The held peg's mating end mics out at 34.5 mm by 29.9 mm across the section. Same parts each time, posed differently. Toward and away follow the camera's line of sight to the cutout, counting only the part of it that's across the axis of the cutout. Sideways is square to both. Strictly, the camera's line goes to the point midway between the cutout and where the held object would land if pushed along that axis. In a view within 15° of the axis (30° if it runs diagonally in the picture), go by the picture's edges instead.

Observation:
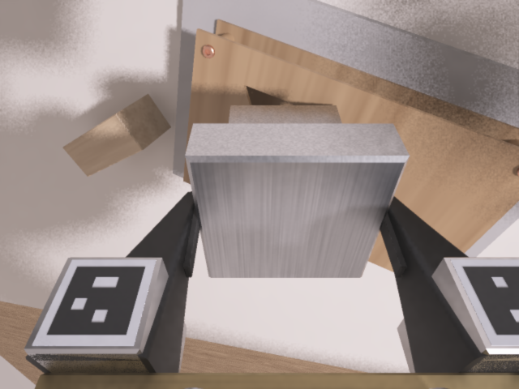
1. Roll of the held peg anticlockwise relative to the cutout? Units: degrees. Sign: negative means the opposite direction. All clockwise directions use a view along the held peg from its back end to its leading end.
12

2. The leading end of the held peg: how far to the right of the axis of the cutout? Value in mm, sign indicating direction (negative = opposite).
1

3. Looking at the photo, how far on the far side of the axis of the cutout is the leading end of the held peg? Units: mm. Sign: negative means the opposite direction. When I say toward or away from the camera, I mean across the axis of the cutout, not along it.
-2
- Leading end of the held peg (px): (282, 131)
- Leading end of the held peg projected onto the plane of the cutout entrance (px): (286, 123)

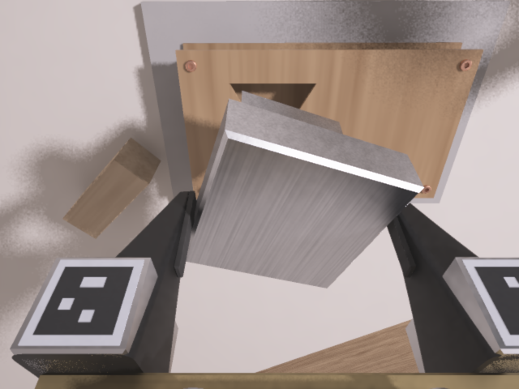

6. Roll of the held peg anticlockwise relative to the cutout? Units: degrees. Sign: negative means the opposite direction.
-19

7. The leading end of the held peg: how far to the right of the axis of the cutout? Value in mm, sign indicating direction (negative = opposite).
2

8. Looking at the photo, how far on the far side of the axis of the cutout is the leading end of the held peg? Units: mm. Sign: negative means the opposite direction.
-1
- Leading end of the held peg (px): (281, 131)
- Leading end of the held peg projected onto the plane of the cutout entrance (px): (276, 105)

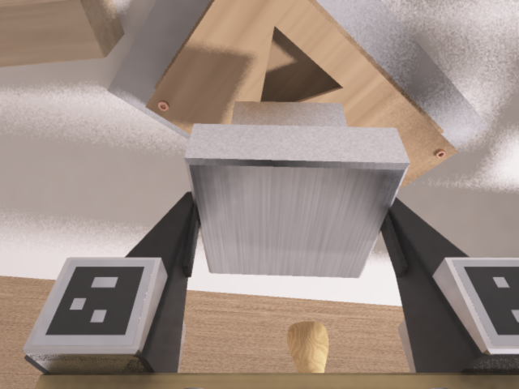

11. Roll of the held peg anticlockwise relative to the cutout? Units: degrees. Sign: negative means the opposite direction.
40

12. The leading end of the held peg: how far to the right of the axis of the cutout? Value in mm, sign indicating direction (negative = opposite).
-4

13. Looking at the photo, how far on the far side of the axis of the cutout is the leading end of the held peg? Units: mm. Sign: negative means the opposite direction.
6
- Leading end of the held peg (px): (286, 127)
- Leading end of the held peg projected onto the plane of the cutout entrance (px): (283, 95)

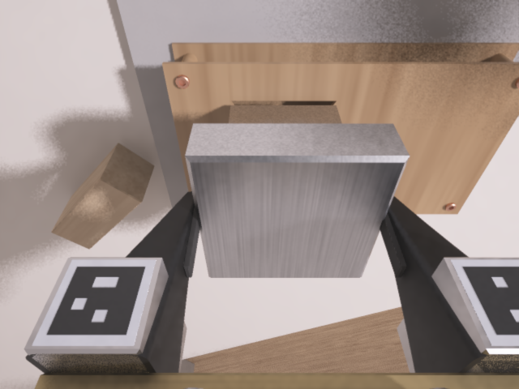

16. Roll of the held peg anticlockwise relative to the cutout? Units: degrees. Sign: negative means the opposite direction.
0

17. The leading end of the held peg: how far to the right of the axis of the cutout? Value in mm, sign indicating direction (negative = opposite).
0

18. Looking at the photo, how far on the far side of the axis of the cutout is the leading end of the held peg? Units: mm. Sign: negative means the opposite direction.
0
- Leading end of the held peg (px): (282, 131)
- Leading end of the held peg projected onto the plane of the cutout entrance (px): (281, 127)

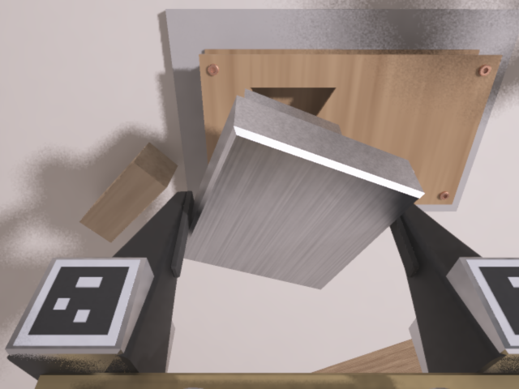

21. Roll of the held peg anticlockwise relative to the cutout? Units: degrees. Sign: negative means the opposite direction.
-23

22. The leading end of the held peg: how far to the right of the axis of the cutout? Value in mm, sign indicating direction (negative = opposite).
-6

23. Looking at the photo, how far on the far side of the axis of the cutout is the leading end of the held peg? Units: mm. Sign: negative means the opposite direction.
-3
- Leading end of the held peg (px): (280, 131)
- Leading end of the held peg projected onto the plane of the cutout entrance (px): (277, 107)

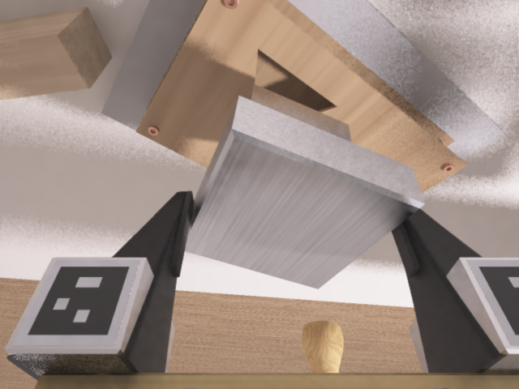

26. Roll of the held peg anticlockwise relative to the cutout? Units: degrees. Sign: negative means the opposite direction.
13

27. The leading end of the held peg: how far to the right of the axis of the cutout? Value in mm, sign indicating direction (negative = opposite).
2

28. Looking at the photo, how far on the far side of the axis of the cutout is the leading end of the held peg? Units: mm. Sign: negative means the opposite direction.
4
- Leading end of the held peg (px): (289, 127)
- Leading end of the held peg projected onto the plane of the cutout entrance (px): (288, 109)

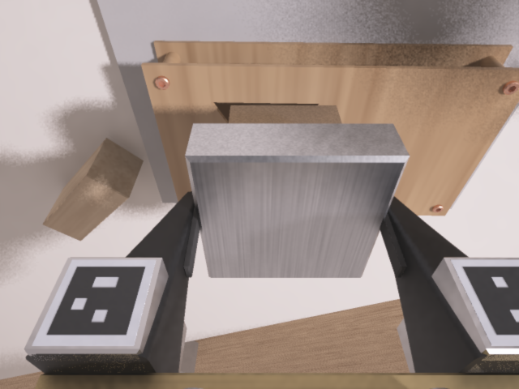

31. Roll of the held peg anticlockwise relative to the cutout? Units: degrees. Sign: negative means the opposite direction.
0

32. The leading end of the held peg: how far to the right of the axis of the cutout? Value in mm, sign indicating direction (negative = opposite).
6

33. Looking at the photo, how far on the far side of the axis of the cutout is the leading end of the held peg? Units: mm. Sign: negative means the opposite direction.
0
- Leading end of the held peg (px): (282, 131)
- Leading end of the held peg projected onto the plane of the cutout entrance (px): (282, 129)
